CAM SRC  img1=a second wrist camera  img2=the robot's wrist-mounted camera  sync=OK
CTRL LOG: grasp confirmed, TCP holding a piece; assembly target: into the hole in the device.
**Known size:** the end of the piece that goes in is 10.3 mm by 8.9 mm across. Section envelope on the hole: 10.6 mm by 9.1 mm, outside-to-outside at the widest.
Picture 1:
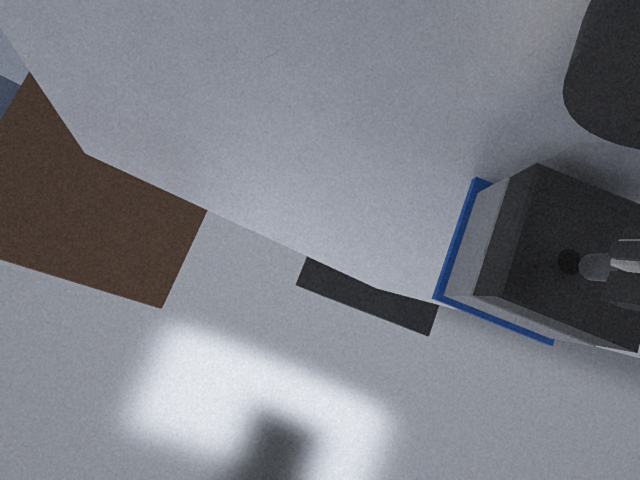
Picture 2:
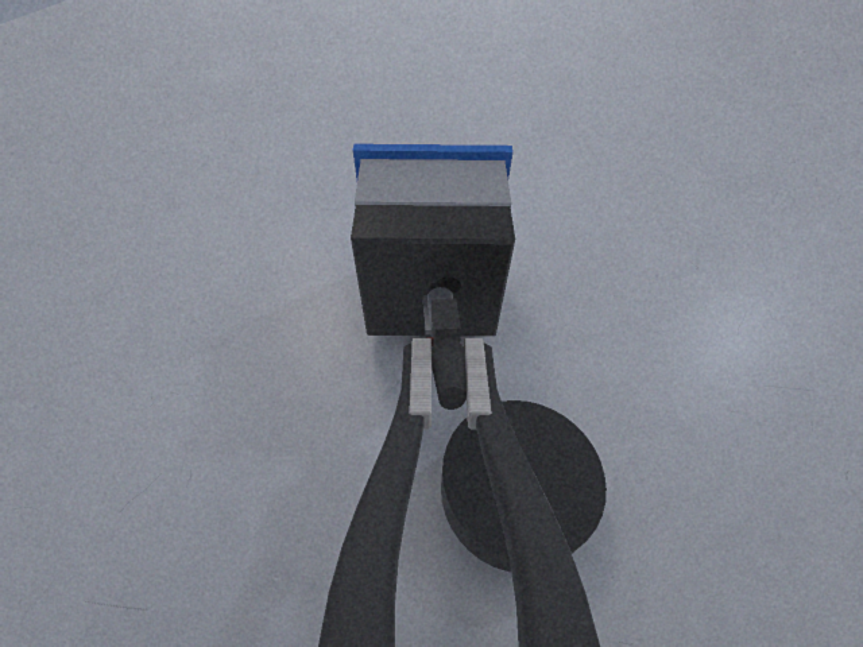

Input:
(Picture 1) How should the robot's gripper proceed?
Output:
Tilt the piece's rear end 4° toward the top of the picture and 7° to the far side, pivoting on its tip. Shift the piece 2 mm toward the top of the picture and 2 mm to the near side. Then slide it straight in.
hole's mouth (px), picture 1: (570, 262)
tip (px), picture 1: (591, 267)
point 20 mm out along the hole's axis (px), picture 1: (623, 256)
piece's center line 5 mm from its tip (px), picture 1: (603, 267)
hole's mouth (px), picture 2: (448, 285)
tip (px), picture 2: (439, 296)
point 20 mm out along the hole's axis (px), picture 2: (449, 331)
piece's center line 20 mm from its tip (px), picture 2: (445, 340)
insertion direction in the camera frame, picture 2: [0.00, -0.79, 0.61]
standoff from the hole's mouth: 6 mm
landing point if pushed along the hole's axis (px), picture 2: (439, 283)
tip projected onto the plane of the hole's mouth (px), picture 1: (577, 268)

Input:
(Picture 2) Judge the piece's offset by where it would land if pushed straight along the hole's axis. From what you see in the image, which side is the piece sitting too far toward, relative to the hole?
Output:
The left

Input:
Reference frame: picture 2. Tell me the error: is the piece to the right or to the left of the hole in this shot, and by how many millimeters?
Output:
To the left, 3 millimeters

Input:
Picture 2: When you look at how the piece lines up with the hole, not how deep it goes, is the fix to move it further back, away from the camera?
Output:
Yes

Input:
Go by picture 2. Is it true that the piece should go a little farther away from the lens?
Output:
Yes
